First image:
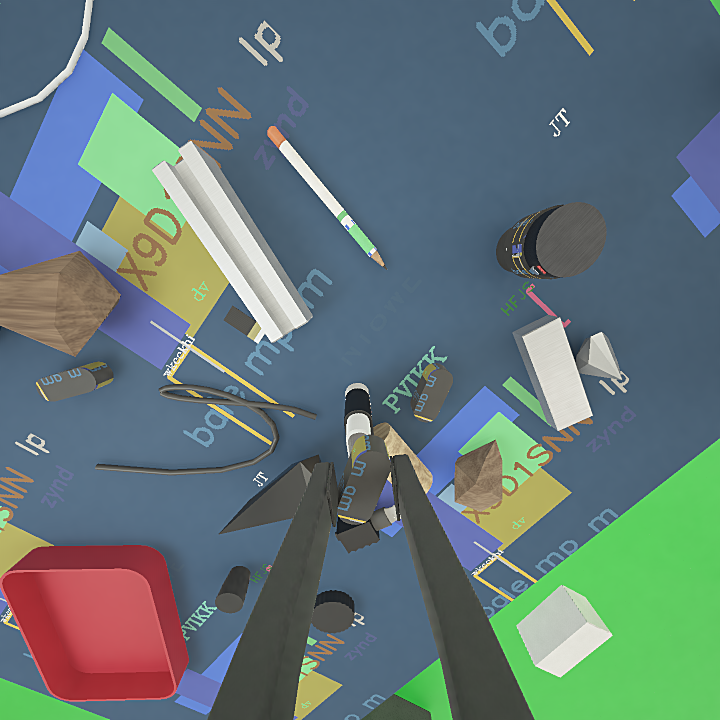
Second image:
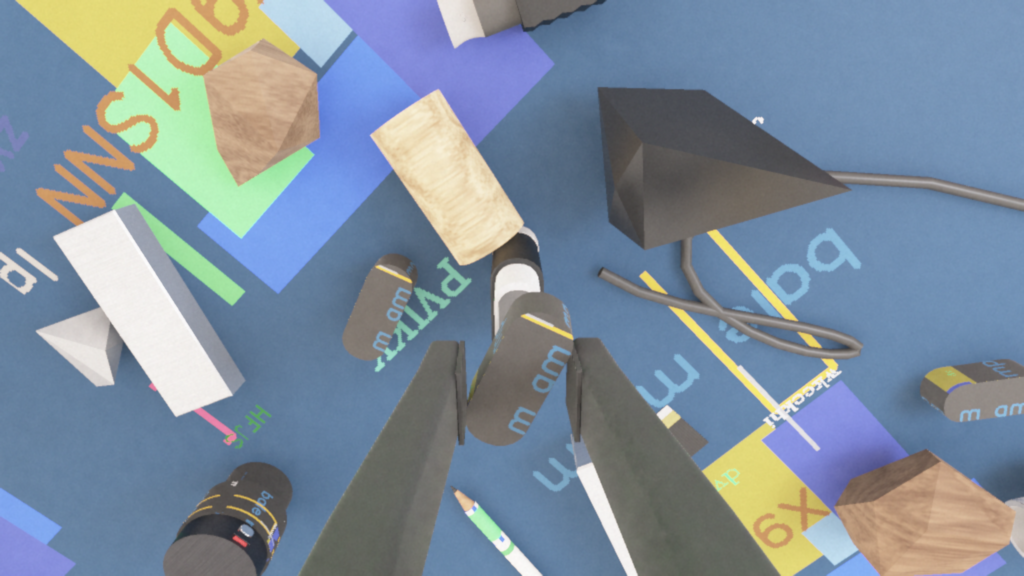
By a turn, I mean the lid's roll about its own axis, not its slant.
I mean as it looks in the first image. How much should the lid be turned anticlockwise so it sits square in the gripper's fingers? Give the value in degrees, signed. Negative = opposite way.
26

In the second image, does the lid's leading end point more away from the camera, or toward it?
Away
